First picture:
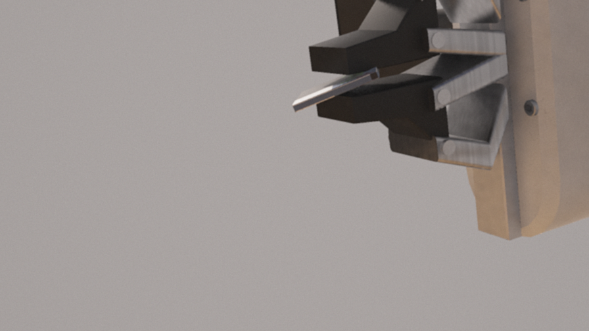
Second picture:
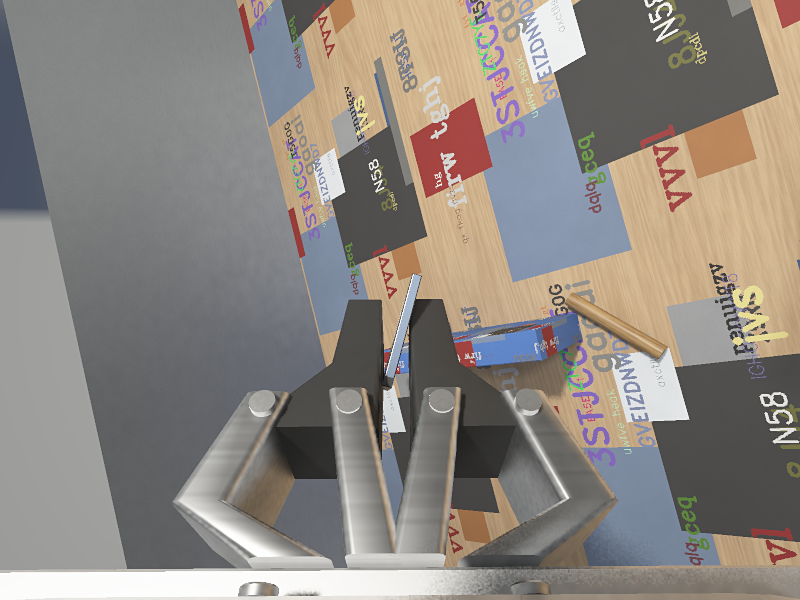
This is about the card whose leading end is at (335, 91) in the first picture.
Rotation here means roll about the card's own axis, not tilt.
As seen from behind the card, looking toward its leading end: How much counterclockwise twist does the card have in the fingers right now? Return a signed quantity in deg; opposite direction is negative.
-15
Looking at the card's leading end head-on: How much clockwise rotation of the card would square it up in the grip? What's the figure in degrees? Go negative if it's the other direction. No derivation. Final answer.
15
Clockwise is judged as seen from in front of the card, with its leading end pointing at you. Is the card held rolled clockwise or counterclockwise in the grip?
Counterclockwise
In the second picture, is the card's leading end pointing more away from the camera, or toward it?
Away
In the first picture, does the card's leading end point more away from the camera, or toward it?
Toward
